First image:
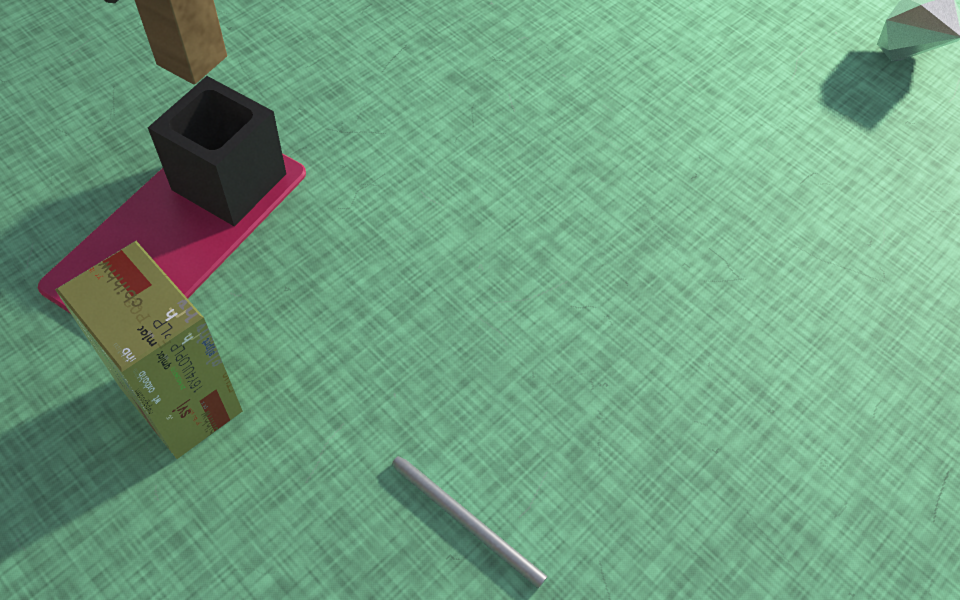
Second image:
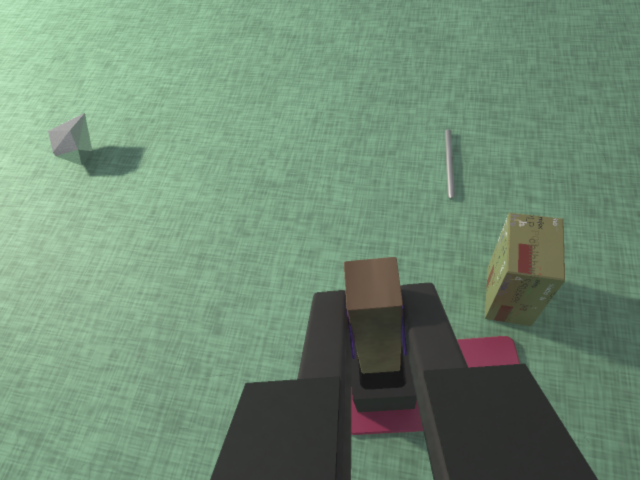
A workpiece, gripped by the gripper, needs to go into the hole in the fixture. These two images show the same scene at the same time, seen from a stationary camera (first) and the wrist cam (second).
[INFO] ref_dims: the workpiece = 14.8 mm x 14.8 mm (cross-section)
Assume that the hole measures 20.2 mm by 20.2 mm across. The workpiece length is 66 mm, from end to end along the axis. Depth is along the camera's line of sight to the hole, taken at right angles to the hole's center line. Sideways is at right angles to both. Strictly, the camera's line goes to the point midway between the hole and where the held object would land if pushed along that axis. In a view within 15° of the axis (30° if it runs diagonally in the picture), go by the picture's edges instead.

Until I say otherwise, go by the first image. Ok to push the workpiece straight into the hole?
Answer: Yes. It's lined up and straight, so guide it straight in.
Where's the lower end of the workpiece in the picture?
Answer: (192, 60)
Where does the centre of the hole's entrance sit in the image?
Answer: (211, 119)
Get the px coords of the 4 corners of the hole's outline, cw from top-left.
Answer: (164, 125), (208, 86), (257, 113), (214, 153)
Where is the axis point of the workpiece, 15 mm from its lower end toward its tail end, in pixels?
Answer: (180, 19)
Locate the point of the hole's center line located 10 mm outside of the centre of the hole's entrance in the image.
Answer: (204, 96)
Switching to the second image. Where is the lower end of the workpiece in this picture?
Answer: (379, 353)
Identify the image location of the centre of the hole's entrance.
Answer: (381, 365)
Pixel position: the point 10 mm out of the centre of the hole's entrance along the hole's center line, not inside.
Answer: (381, 358)
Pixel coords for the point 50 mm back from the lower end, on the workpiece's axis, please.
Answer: (374, 305)
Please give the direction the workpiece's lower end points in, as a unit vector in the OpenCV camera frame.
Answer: [0.13, 0.50, 0.85]
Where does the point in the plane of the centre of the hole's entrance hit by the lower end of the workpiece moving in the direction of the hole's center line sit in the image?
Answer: (380, 368)
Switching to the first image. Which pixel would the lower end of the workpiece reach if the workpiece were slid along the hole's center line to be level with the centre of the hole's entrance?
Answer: (208, 116)
